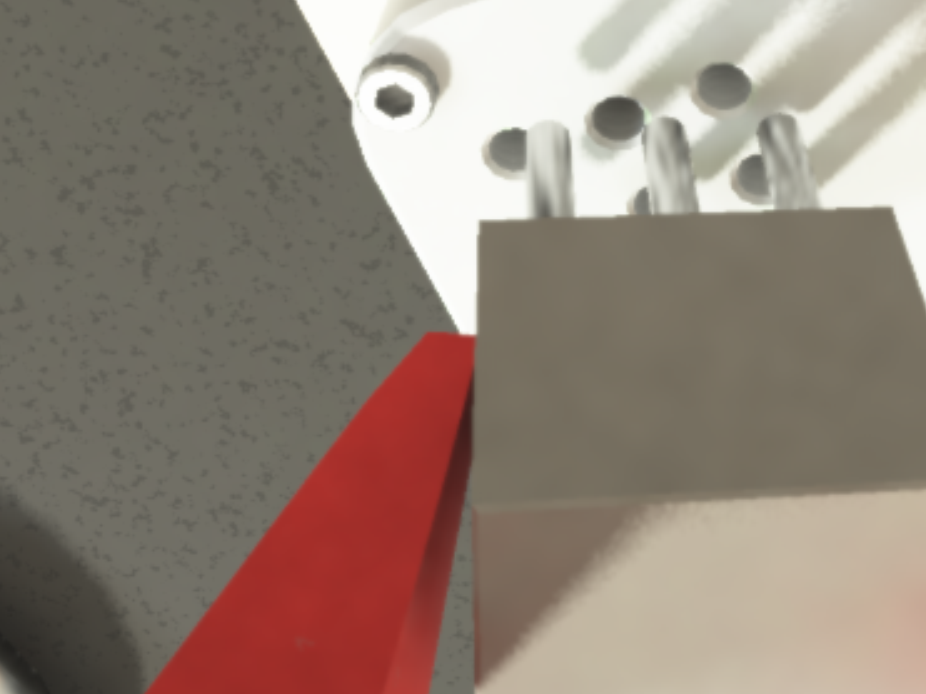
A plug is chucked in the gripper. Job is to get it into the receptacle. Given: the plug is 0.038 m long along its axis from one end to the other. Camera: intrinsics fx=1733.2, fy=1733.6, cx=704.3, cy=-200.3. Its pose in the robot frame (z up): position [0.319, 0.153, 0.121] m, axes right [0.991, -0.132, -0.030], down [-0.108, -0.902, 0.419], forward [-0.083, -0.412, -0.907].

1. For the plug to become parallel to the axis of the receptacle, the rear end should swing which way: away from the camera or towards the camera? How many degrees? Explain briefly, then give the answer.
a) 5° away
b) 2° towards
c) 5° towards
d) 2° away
If it were straight, the plug would be seen about 37° from end-on
It's seen about 35° from end-on
Its rear end leans 37 - 35 = 2° towards the camera, so its tip points away from the camera
Answer: d
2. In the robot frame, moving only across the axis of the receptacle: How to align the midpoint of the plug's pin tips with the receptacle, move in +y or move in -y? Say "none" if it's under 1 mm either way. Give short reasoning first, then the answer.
Move right ≈ -1.8 mm, along [0.98, -0.22, 0.00]
Move away from the camera ≈ 0.9 mm, along [-0.22, -0.98, 0.00]
y: -1.8 × -0.22 + 0.9 × -0.98 = -0.5 mm
Answer: none
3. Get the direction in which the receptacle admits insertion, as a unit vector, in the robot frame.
[0.00, 0.00, -1.00]
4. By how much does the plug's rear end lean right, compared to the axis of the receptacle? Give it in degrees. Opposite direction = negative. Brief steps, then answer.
Tip at (662, 184)
30 mm back along its center line: (709, 509)
If it were straight, that would be at (633, 528)
The difference has a component of 73.8 px right
At about 18.5 px/mm, that's 73.8 / 18.5 = 4.0 mm
Its rear end leans asin(4.0 / 30) = 8° that way, so its tip points left
Answer: 8
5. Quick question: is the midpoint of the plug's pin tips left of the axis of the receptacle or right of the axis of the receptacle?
Right
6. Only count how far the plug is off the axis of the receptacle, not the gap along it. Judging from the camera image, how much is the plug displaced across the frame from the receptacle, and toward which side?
1.8 mm toward the right
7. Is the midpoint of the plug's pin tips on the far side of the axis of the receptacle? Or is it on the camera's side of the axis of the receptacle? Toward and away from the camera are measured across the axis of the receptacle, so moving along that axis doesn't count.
Camera's side
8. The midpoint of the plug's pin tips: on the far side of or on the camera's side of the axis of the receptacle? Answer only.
Camera's side
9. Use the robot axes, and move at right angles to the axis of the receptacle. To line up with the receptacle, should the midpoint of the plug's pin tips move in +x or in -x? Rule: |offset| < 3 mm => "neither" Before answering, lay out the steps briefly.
Move right ≈ -1.8 mm, along [0.98, -0.22, 0.00]
Move away from the camera ≈ 0.9 mm, along [-0.22, -0.98, 0.00]
x: -1.8 × 0.98 + 0.9 × -0.22 = -2.0 mm
Answer: neither
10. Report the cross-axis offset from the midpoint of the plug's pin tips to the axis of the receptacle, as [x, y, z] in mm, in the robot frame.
[-1.9, -0.5, 0.0]
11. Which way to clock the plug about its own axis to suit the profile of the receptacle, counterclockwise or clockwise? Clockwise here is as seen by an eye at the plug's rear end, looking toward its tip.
Counterclockwise
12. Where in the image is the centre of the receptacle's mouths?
(638, 166)
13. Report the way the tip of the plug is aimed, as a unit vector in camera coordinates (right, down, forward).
[-0.11, -0.38, 0.92]
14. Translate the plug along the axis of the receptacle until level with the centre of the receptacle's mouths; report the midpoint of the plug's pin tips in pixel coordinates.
(664, 158)
